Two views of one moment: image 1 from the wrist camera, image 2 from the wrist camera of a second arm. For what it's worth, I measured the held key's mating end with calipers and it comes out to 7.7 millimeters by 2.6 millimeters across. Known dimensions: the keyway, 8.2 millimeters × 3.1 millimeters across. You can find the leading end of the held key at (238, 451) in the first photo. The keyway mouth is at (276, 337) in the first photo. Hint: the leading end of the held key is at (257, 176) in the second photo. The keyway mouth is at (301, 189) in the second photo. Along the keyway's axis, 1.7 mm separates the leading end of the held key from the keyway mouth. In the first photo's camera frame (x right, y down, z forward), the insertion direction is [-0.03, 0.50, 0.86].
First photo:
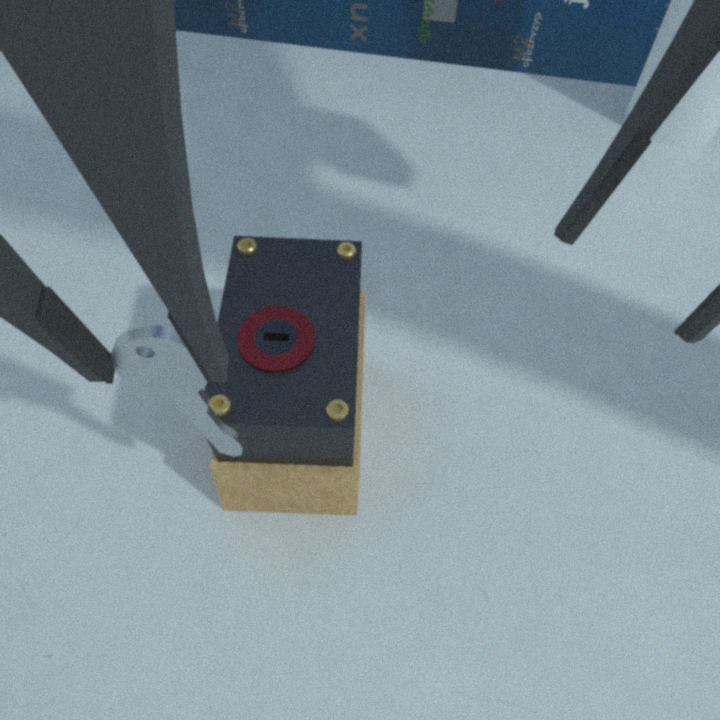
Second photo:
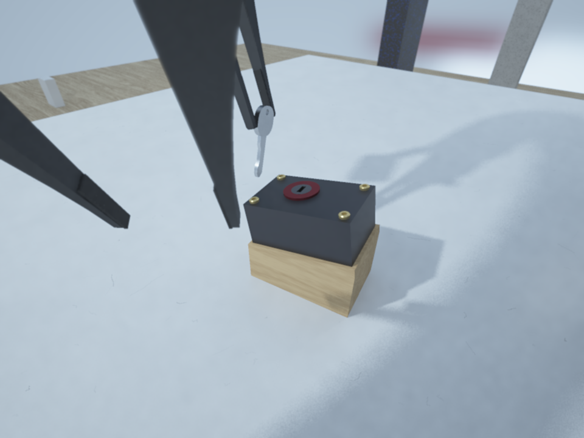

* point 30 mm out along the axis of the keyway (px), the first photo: (265, 275)
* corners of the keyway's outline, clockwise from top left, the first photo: (263, 332), (289, 333), (288, 341), (262, 340)
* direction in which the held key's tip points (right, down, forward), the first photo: [0.28, 0.61, 0.74]
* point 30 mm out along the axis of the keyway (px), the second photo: (295, 145)
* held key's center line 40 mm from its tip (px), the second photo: (263, 120)
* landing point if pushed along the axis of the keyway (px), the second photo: (257, 178)
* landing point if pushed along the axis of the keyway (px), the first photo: (239, 454)

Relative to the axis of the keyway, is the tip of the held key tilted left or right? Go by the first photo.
right

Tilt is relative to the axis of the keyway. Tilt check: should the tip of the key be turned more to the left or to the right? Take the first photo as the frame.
left

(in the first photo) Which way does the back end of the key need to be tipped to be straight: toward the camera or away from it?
The back end needs to be tipped toward the camera.

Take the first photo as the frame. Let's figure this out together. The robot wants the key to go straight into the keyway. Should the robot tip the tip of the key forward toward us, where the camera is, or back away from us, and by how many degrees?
Back away from us, 15 degrees.

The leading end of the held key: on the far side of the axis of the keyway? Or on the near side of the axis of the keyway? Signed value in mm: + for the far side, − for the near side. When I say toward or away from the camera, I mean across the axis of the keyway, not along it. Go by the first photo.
-36

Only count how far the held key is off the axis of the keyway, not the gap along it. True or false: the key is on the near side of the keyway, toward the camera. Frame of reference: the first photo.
True

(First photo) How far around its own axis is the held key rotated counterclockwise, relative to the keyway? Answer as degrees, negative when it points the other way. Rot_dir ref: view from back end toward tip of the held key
3

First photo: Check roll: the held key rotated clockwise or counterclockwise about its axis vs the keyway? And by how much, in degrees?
counterclockwise, 3°

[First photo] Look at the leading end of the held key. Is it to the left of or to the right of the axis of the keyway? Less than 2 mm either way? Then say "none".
left

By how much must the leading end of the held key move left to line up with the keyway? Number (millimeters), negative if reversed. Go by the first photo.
-19

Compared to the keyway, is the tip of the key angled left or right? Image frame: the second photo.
Left.

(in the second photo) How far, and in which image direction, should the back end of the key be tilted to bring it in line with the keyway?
18° to the left

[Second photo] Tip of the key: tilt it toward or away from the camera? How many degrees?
Away, 10°

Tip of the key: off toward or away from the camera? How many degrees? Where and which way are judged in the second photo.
Toward, 10°
